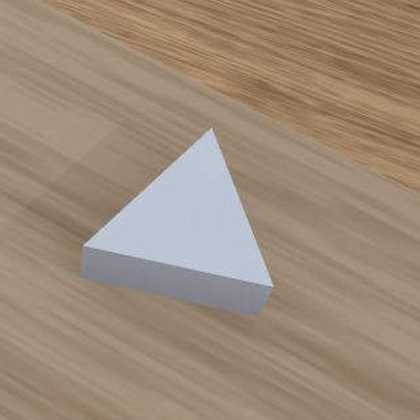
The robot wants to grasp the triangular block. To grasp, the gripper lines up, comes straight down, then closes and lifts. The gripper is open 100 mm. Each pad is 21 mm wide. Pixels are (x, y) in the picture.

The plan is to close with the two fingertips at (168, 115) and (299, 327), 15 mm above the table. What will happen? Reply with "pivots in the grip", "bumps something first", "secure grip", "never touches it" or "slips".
secure grip
